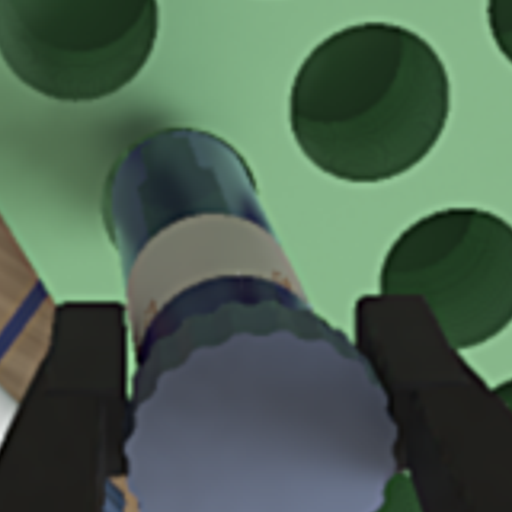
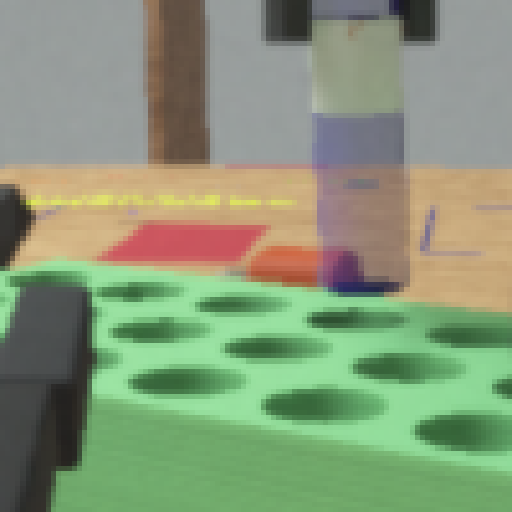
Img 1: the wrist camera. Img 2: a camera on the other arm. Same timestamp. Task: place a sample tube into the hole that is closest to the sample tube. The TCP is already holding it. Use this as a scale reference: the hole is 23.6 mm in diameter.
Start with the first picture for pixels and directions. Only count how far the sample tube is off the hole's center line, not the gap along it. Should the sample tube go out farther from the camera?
Yes
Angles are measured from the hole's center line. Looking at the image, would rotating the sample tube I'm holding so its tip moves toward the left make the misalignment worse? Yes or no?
Yes
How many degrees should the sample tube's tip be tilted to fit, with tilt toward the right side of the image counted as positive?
2°
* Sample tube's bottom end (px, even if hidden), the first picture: [180, 196]
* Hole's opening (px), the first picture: [179, 205]
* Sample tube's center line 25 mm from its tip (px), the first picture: [197, 253]
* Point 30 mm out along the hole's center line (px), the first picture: [191, 275]
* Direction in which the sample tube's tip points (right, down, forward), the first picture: [-0.07, -0.41, 0.91]
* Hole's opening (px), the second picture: [354, 319]
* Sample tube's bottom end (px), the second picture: [364, 288]
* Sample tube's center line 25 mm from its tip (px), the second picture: [361, 177]
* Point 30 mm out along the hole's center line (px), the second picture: [354, 188]
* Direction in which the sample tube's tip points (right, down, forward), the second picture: [0.06, 0.96, 0.27]
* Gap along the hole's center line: 7.8 mm
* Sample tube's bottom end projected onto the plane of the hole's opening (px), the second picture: [364, 322]
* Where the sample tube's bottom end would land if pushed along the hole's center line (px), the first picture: [177, 181]
